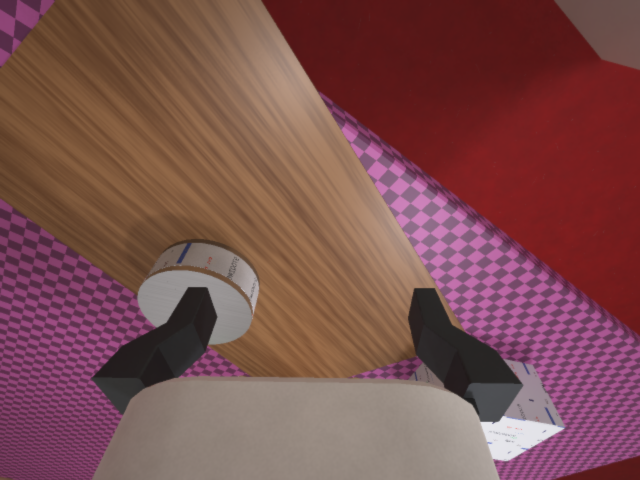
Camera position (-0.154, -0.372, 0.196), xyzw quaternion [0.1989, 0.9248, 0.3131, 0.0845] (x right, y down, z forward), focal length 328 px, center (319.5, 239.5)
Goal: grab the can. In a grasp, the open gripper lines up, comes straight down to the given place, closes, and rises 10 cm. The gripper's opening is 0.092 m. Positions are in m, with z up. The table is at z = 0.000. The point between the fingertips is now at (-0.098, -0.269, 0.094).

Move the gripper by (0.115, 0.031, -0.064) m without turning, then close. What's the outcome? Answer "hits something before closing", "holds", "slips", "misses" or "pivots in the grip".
holds

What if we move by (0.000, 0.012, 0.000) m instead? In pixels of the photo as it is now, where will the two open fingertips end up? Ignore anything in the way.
(226, 317) and (417, 319)

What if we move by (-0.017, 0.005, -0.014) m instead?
(255, 278) and (443, 278)

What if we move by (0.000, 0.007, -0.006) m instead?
(223, 302) and (411, 303)

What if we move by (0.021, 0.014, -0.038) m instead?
(216, 278) and (370, 279)
